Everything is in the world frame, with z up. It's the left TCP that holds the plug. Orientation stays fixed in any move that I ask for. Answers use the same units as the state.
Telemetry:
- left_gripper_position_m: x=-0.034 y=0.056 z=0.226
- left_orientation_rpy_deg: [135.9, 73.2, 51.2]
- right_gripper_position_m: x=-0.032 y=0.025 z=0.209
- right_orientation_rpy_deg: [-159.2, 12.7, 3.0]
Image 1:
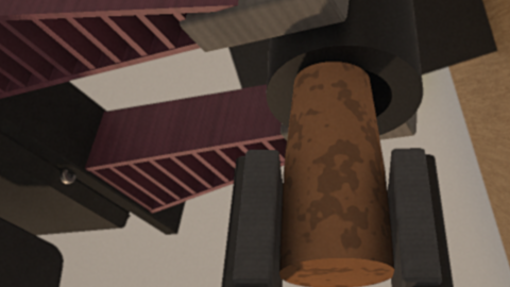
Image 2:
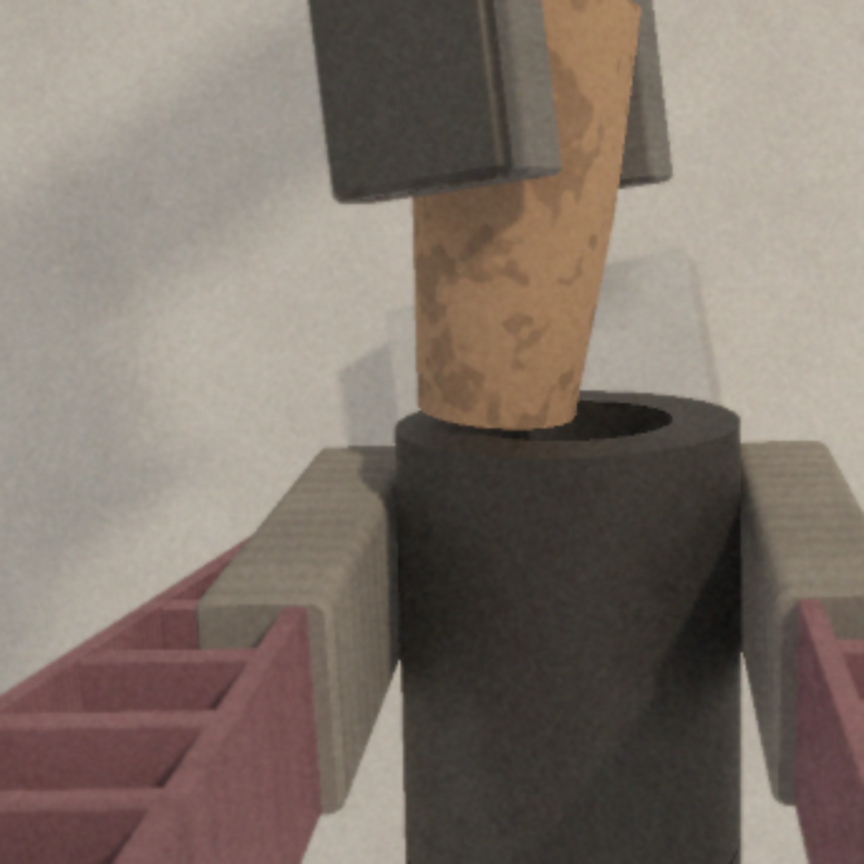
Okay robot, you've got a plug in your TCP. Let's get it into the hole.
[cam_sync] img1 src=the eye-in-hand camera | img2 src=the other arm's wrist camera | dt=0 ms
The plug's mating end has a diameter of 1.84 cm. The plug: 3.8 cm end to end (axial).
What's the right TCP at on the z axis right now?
0.209 m

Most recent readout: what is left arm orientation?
[135.9, 73.2, 51.2]
